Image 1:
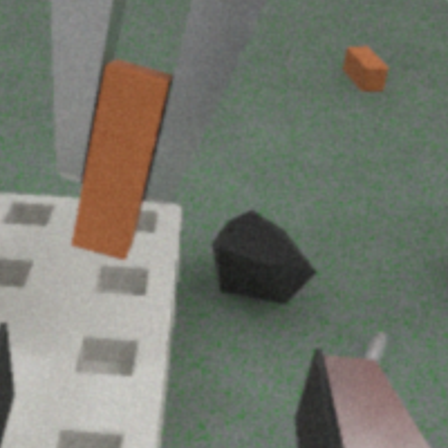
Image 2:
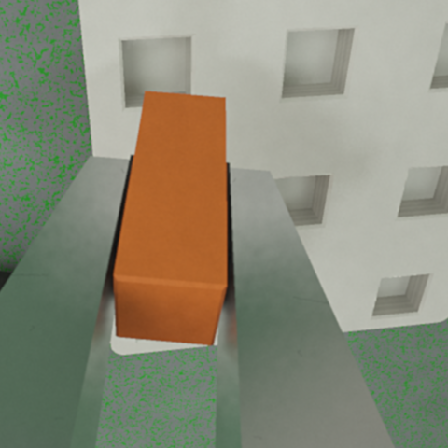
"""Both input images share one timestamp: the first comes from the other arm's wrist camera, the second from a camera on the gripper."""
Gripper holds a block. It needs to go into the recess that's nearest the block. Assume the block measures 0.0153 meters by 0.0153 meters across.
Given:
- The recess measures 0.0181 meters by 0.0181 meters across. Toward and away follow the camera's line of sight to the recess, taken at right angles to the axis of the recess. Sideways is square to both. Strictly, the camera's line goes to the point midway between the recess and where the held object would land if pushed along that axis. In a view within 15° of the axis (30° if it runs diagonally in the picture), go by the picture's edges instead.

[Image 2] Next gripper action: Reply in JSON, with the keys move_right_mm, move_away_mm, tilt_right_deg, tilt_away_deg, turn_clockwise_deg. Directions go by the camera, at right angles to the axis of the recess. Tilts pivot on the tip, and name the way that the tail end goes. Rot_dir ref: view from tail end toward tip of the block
{"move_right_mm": -1.1, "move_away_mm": 2.7, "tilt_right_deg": 15, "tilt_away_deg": -9, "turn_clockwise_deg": -3}
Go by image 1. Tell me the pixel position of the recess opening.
(106, 354)
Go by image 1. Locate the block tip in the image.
(102, 245)
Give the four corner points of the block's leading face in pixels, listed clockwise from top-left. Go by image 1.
(82, 231), (130, 245), (123, 260), (72, 246)
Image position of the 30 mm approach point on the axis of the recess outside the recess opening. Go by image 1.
(105, 273)
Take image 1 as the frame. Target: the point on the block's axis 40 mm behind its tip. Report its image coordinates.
(136, 92)
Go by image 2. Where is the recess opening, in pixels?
(158, 74)
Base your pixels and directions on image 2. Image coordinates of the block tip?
(182, 125)
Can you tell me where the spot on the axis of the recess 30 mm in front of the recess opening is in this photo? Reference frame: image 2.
(174, 118)
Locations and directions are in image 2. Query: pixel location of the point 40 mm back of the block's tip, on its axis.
(169, 286)
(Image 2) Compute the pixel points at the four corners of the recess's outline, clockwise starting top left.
(121, 41), (192, 37), (191, 105), (125, 109)
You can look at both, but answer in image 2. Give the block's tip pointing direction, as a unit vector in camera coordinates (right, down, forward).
[0.08, -0.73, 0.68]
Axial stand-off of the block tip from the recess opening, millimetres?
40.9 mm
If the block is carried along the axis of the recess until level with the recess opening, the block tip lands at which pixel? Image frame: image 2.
(158, 63)
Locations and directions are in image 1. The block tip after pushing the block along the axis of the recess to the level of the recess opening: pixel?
(105, 359)
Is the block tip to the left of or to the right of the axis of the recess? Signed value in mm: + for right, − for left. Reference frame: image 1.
-0.5
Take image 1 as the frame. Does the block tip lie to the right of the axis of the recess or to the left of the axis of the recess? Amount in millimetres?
left, 0.5 mm
